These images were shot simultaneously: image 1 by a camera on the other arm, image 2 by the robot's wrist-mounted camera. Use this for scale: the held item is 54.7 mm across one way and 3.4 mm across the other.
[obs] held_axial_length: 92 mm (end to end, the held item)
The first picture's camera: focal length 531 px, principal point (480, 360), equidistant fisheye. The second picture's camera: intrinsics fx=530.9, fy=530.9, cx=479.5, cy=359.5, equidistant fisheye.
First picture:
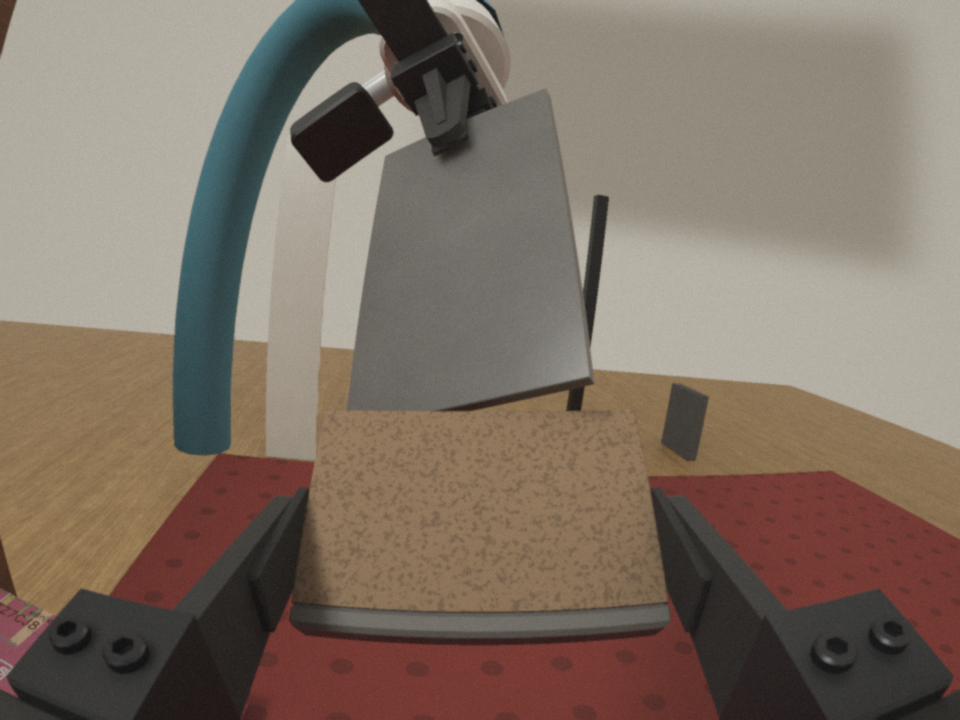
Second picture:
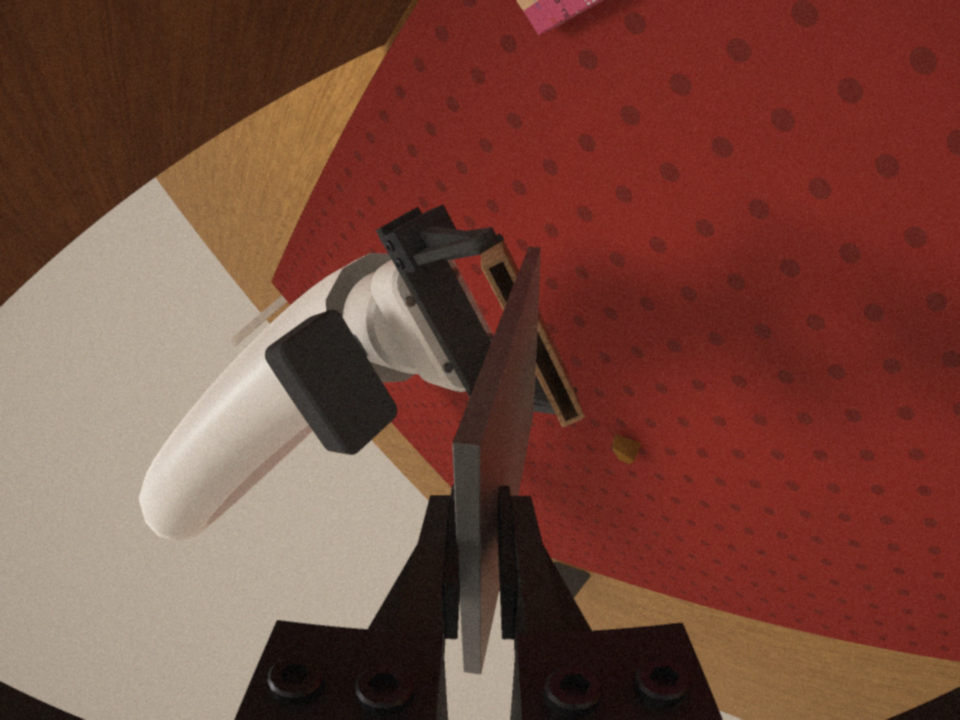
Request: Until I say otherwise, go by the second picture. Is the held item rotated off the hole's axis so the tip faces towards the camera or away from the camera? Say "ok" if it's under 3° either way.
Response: ok
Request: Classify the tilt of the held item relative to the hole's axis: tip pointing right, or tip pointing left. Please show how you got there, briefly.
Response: Tip at (531, 337)
50 mm back along its center line: (508, 434)
If it were straight, that would be at (553, 417)
The difference has a component of 47.7 px left
At about 4.77 px/mm, that's 47.7 / 4.77 = 10.0 mm
Its back end leans asin(10.0 / 50) = 12° that way, so its tip points right
Answer: Right
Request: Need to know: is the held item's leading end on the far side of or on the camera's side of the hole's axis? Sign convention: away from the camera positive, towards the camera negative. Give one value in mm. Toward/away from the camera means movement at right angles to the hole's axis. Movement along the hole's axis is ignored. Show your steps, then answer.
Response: The second picture: tip at (531, 337), hole at (536, 346)
The first picture: tip at (457, 410), hole at (480, 422)
Let g be the gap along the axis, d the offset away from the second picture's camera, and s the offset to the right in the second picture
s ≈ -0.7 mm
In the second picture it looks -3.1 mm out along the axis: 0.37 g + 0.93 d + 0.01 s = -3.1
In the first picture it looks 2.3 mm out along the axis: 0.83 g + 0.1 d - 0.55 s = 2.3
Solving: g = 2.8 mm, d = -4.5 mm
Answer: -4.5
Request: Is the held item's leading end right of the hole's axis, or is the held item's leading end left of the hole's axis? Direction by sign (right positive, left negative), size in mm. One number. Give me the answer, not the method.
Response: -0.7
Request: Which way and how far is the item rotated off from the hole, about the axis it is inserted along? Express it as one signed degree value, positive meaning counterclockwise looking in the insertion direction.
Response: -27°
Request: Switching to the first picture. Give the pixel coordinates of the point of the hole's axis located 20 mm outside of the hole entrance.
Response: (480, 345)
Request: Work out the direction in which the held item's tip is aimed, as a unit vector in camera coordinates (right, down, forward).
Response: [0.00, 0.87, -0.49]
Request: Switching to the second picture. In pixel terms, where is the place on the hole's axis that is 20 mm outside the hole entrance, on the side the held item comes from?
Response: (544, 372)
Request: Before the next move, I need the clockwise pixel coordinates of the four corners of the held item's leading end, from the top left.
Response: (528, 246), (541, 247), (533, 415), (522, 414)
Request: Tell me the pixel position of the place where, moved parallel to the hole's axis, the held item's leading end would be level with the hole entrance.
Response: (530, 333)
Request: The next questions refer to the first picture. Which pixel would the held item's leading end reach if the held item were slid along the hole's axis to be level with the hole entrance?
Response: (456, 422)
